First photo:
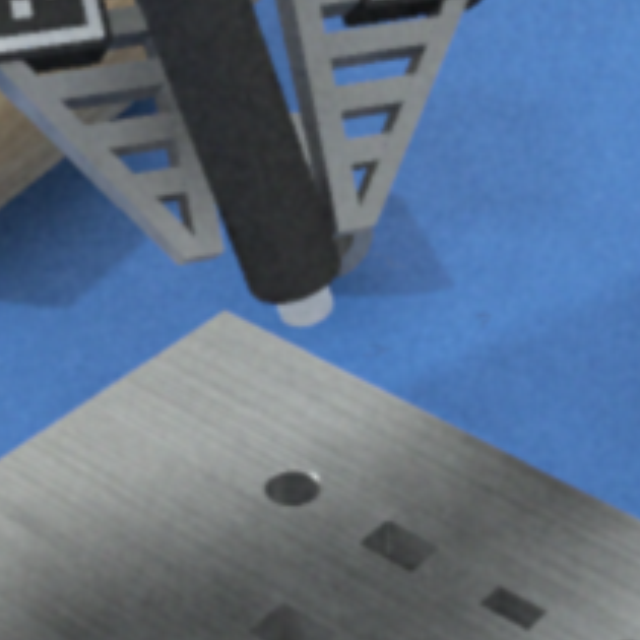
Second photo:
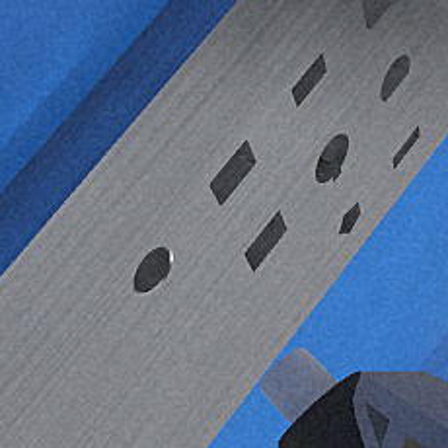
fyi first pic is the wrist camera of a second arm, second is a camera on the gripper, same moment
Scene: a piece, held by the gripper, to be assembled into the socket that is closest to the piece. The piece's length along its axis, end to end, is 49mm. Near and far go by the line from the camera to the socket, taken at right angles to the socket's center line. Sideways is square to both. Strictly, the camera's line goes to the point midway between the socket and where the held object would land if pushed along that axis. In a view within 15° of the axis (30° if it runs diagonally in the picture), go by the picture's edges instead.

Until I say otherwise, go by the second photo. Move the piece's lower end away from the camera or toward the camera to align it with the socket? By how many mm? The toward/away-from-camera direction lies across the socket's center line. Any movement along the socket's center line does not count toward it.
away, 5.9 mm

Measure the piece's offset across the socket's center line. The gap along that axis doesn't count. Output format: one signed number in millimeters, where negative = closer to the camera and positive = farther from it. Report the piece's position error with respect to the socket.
-5.9

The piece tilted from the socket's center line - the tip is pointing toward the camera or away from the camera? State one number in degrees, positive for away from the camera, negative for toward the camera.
-9

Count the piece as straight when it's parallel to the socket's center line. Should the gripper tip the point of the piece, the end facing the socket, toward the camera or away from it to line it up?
Away from it

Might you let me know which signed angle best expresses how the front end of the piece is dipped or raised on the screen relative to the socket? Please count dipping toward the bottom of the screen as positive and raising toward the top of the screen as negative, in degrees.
-13°

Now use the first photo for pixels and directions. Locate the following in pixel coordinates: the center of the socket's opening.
(292, 487)

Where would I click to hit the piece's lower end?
(307, 310)

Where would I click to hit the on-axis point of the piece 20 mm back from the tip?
(259, 177)

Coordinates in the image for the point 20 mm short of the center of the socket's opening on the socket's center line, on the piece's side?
(290, 361)

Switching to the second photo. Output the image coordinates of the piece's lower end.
(281, 367)

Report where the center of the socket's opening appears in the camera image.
(153, 271)

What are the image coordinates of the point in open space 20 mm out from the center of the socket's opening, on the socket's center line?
(276, 354)

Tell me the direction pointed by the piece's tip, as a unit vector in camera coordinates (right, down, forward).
[-0.57, -0.65, 0.50]

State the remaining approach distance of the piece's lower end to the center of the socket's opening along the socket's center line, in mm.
23.6 mm

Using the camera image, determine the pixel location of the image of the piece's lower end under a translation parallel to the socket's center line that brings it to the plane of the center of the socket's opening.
(129, 263)

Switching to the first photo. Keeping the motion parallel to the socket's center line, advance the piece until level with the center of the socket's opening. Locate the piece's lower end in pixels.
(309, 459)

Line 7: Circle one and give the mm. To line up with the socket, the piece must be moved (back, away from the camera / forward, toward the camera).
Forward, toward the camera, 5.5 mm

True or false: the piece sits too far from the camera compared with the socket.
True
